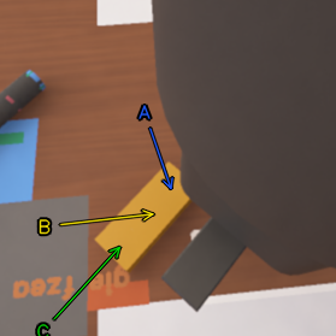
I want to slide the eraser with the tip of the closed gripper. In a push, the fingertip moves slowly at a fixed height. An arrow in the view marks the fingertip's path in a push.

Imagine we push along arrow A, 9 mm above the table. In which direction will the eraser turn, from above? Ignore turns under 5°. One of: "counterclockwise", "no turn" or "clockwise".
clockwise

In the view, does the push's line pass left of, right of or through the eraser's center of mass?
Right of it

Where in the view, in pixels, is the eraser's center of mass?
(149, 215)

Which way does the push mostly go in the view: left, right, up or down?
down
